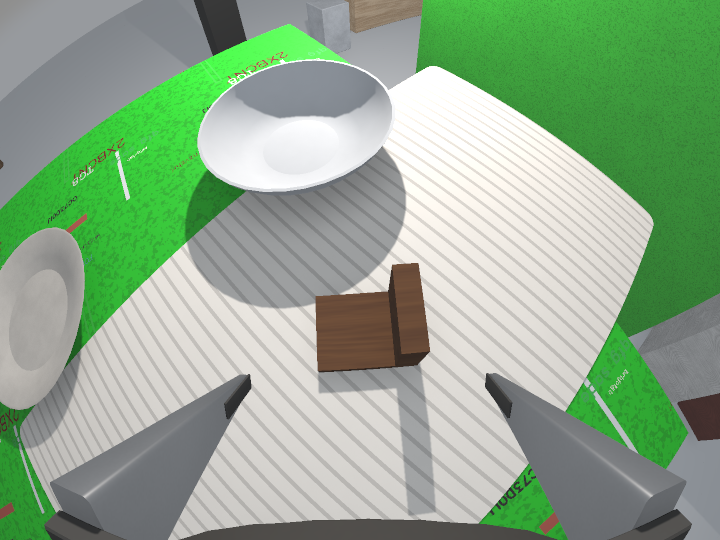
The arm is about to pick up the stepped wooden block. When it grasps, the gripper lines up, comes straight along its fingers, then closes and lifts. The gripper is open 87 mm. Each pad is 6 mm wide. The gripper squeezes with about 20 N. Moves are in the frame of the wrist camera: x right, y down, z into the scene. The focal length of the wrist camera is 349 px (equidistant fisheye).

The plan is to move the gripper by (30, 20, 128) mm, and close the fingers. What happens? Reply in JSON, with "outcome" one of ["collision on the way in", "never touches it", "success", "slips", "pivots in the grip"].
{"outcome": "success"}

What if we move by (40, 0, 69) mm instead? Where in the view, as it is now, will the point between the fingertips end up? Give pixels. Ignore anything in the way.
(436, 343)
